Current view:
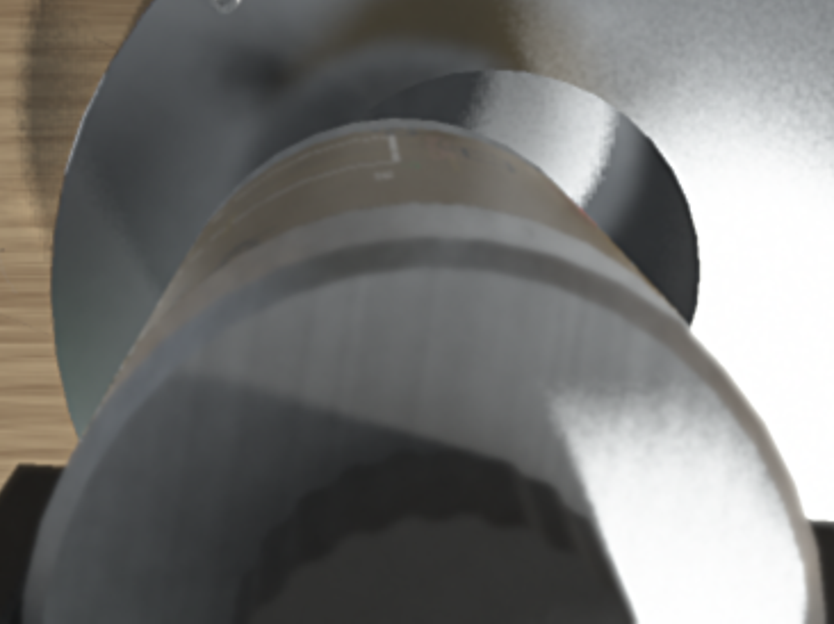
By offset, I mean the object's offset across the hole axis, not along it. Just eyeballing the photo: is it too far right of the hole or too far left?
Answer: It's too far left.
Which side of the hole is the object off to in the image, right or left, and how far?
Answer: Left, 13.8 mm
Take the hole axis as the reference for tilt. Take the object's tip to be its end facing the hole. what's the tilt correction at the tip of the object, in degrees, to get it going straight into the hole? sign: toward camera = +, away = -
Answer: +8°
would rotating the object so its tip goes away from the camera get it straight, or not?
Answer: no
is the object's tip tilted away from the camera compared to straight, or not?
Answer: yes
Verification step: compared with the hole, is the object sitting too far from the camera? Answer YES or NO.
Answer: YES
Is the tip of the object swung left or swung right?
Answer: It's swung left.
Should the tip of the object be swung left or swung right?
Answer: It should be swung right.
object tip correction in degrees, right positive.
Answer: 5
